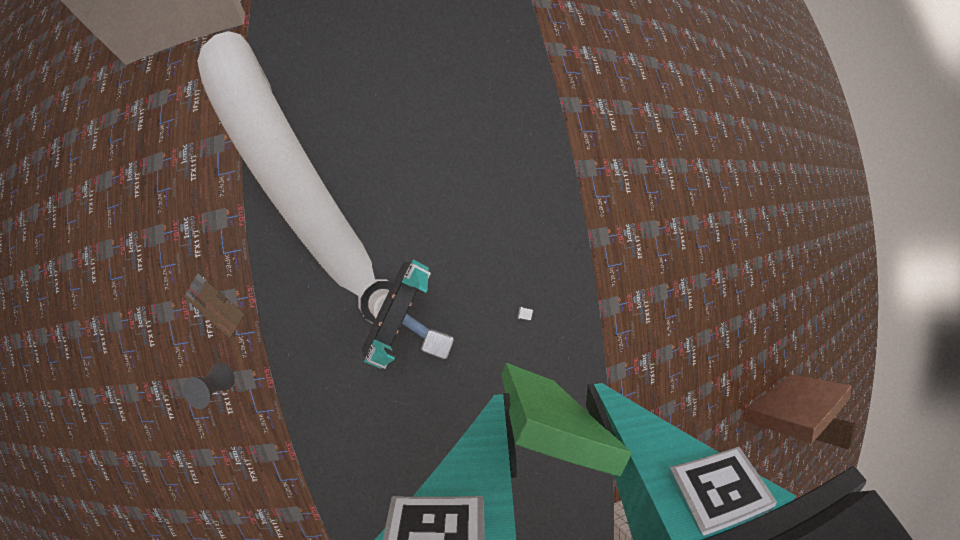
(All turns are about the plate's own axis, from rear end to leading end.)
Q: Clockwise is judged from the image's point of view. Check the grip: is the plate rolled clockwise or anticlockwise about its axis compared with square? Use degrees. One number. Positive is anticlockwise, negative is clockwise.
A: -27
